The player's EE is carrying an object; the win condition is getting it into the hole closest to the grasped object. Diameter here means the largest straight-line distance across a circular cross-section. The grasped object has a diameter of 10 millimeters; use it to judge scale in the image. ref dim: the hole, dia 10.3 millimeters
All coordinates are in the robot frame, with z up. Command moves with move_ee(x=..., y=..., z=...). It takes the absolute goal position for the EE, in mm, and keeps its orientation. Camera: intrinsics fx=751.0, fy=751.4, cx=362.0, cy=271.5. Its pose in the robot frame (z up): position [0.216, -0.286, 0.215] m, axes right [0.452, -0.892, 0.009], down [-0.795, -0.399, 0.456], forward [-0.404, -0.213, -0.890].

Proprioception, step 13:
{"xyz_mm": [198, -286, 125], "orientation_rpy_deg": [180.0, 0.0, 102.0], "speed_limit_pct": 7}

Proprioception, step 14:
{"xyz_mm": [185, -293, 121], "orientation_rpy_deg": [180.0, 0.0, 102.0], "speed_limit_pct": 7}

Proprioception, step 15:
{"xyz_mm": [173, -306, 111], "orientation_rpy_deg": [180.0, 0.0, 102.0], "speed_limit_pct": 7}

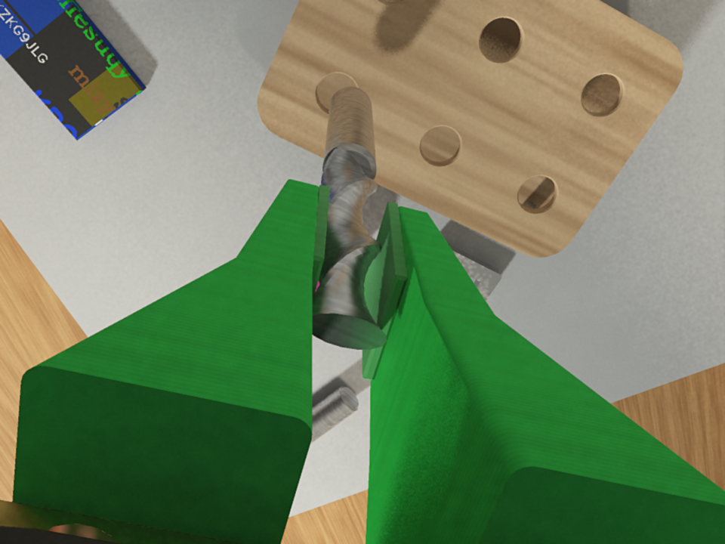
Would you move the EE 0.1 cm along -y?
move_ee(x=173, y=-307, z=111)
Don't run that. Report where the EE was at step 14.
[185, -293, 121]
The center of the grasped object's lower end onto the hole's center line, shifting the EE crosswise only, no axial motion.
move_ee(x=172, y=-303, z=111)
